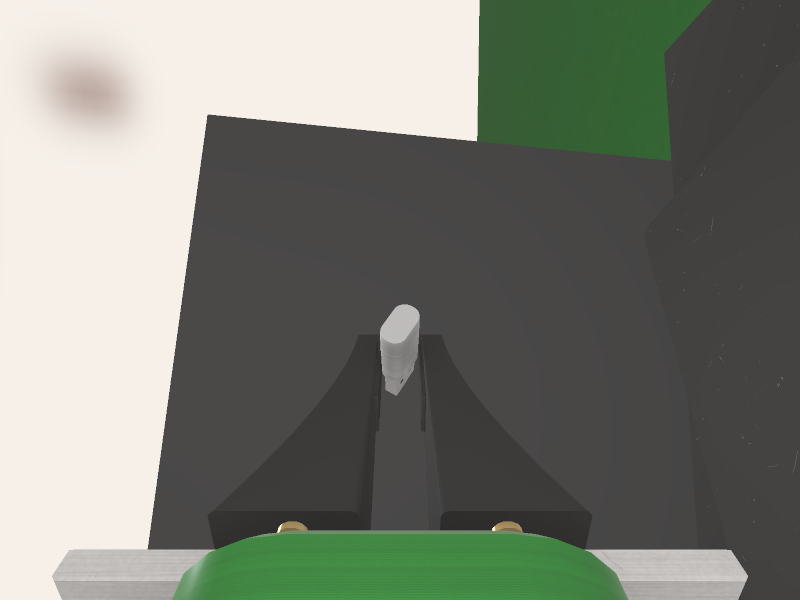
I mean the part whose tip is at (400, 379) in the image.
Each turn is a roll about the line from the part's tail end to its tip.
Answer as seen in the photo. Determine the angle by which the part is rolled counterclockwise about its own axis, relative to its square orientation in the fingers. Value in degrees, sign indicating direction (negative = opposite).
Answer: -30.9
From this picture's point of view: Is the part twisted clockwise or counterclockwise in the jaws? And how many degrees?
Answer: Clockwise, 30.9°
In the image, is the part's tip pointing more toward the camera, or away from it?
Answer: Away
